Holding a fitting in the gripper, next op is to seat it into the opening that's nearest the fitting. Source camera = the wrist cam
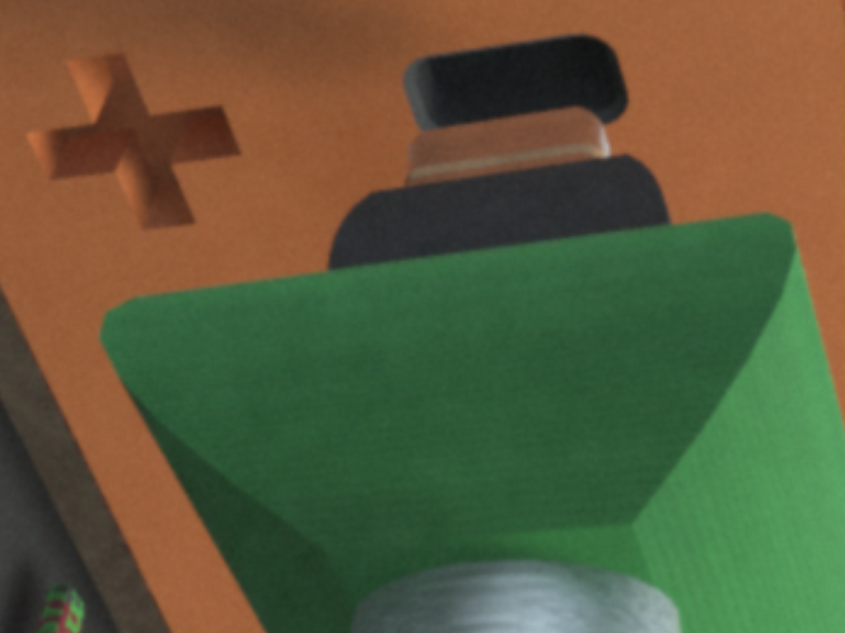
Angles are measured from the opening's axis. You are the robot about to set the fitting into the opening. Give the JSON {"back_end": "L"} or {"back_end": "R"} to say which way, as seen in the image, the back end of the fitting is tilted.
{"back_end": "R"}

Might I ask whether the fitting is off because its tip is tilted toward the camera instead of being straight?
Yes
